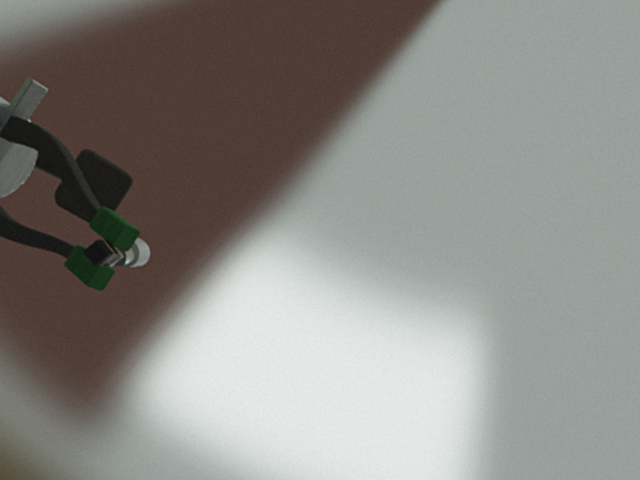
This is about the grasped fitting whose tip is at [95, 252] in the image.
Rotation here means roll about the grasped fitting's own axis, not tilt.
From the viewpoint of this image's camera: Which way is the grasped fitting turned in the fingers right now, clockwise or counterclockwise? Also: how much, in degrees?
Clockwise, 18 degrees
